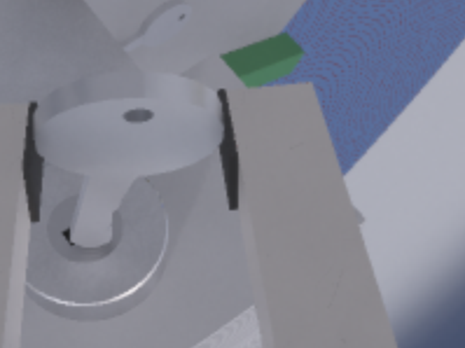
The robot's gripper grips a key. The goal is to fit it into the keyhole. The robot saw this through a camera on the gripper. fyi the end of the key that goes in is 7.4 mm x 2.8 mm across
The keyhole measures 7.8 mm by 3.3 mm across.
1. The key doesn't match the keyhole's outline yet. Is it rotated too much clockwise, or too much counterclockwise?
It's rotated too much clockwise.

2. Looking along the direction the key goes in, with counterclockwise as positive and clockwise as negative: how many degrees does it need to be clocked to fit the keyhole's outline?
32°

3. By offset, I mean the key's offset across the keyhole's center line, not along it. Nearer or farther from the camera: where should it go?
farther

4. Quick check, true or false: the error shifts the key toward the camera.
True

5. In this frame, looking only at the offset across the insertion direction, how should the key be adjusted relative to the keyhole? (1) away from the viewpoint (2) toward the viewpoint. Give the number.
1

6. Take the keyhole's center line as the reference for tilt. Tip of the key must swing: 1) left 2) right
2
